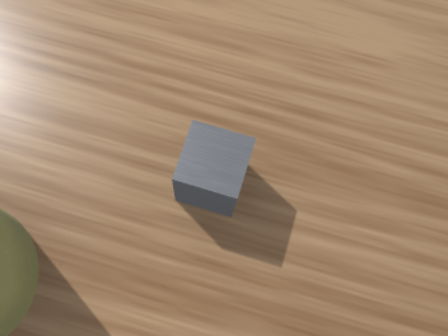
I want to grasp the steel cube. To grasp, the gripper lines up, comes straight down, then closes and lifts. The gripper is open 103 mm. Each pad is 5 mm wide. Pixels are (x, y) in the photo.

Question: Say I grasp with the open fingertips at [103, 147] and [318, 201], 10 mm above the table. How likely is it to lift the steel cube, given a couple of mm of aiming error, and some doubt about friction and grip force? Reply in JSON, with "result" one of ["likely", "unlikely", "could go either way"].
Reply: {"result": "likely"}
